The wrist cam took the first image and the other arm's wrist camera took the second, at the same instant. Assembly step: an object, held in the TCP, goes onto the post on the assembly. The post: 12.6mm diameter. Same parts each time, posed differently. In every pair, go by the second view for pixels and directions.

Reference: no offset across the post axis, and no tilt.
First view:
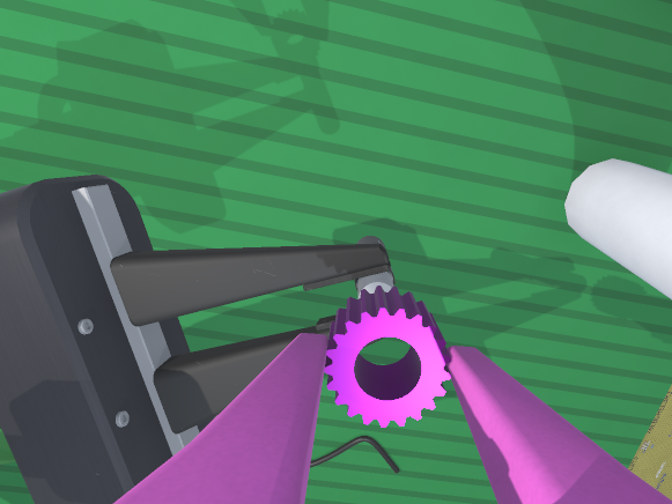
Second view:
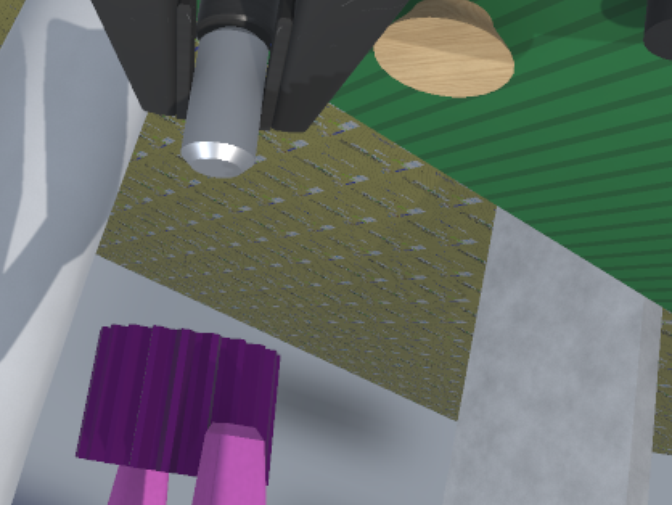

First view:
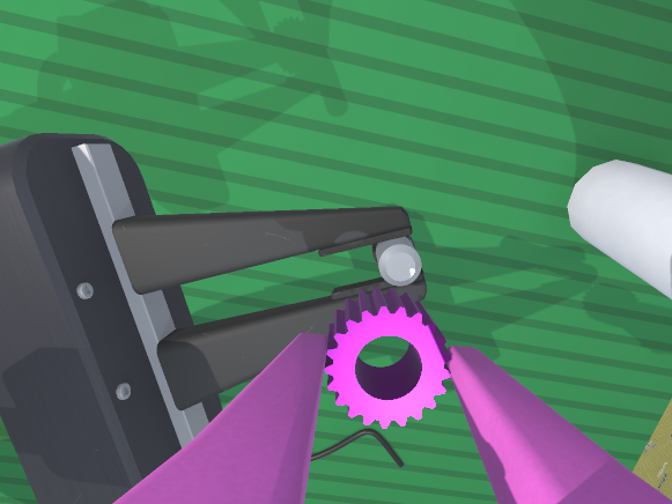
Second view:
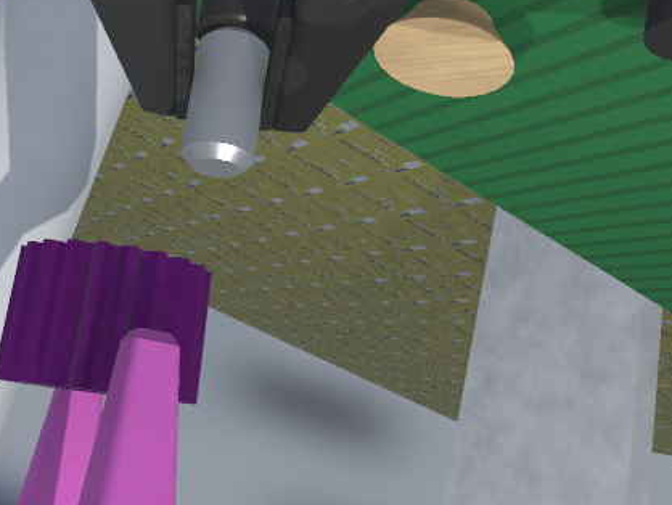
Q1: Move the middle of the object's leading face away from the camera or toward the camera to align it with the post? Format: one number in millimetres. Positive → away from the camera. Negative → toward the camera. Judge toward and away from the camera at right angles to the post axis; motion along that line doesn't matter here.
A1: 9.2
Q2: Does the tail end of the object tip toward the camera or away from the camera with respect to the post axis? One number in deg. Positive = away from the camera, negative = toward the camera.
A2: 2.6
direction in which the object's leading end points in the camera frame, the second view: [0.11, -0.92, 0.38]

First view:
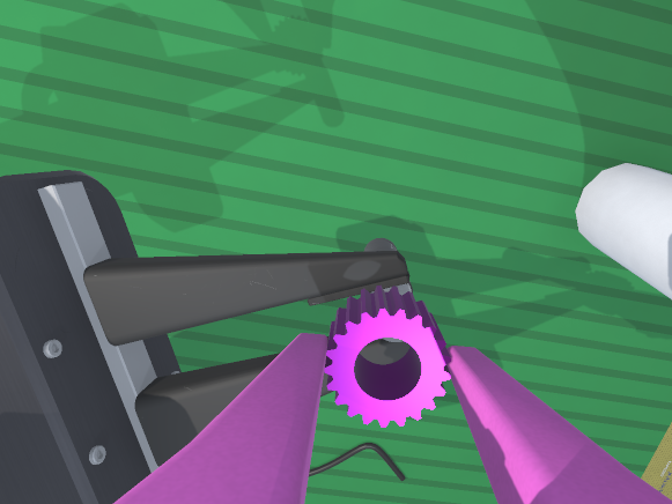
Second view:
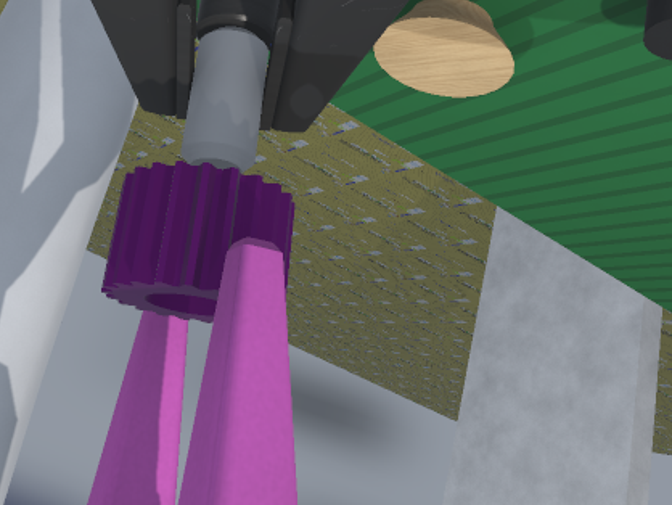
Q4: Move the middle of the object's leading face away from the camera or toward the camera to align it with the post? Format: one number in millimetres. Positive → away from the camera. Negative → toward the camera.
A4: 4.2
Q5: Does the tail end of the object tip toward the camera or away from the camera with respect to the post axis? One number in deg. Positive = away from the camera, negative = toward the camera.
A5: 0.0
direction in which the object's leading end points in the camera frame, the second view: [0.13, -0.90, 0.42]

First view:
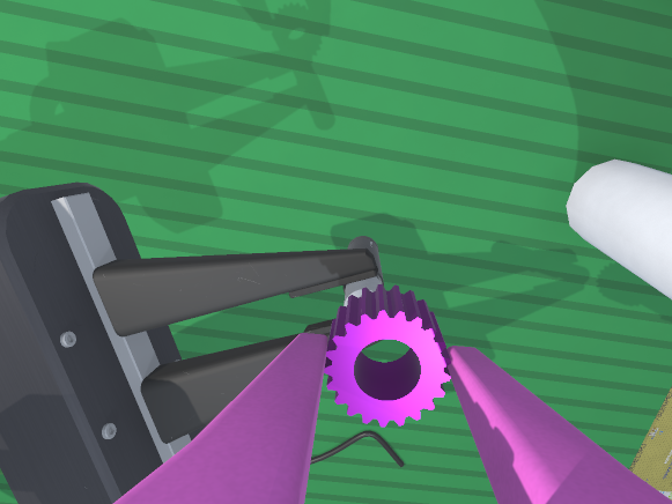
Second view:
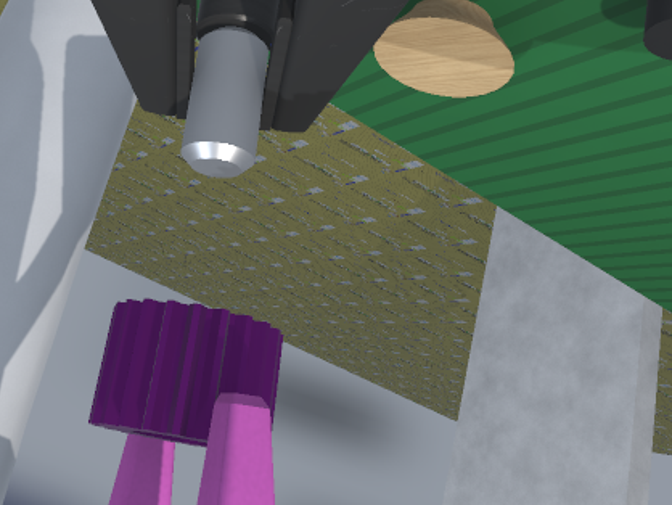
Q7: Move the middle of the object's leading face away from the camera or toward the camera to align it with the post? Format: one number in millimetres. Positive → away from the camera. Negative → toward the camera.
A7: -5.4
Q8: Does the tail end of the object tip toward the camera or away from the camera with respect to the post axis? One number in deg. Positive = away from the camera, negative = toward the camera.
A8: -1.3
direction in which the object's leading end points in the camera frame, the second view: [0.16, -0.88, 0.44]

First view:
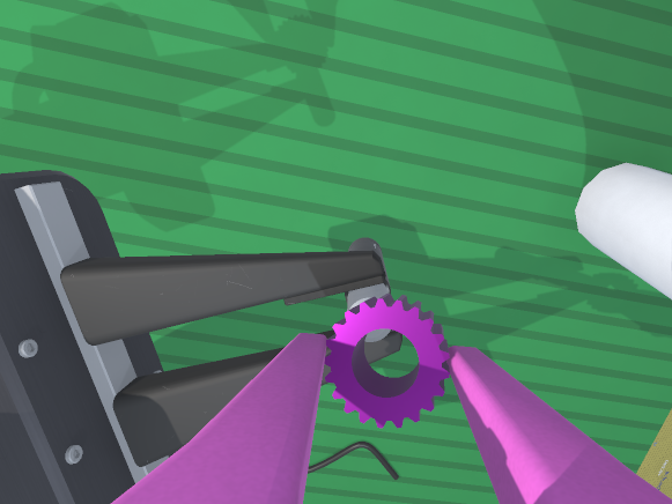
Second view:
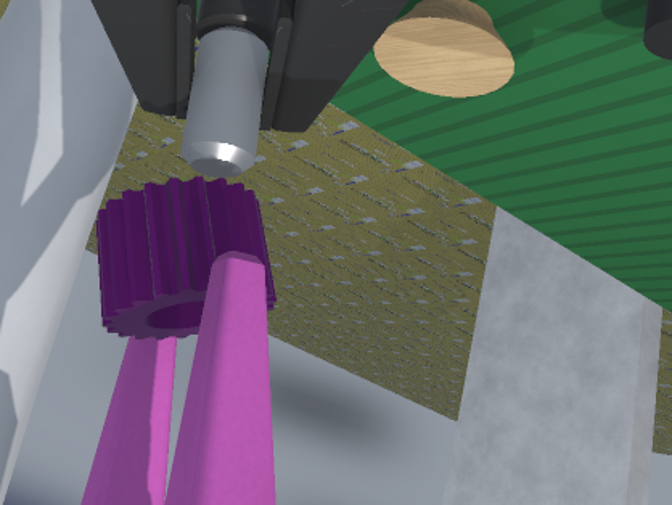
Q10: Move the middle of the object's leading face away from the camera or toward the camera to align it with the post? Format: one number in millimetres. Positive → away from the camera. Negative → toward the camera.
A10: -4.4
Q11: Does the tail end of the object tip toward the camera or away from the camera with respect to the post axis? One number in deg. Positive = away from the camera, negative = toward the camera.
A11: -6.5
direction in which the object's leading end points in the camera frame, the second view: [-0.14, -0.86, 0.50]

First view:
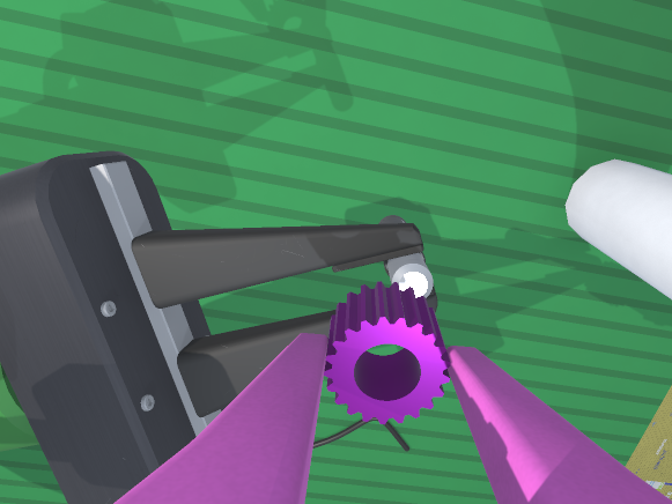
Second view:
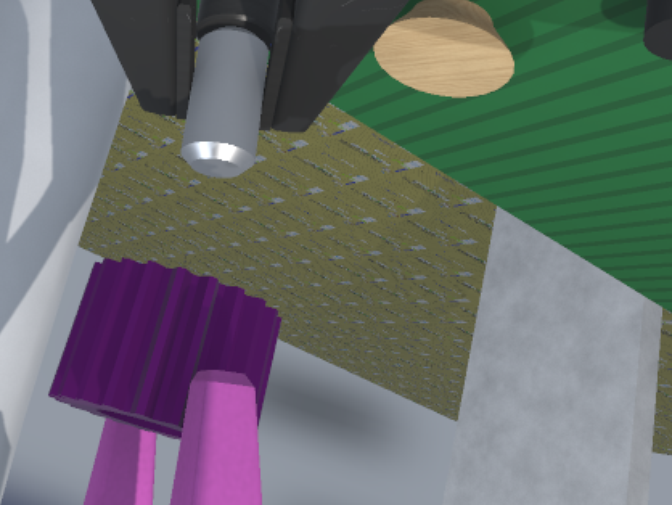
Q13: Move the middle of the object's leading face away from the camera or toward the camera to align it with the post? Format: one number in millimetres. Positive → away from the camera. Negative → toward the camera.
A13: 10.9
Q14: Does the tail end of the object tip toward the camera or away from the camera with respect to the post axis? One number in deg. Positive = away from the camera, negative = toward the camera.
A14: -2.1
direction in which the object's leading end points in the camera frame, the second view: [0.25, -0.86, 0.45]
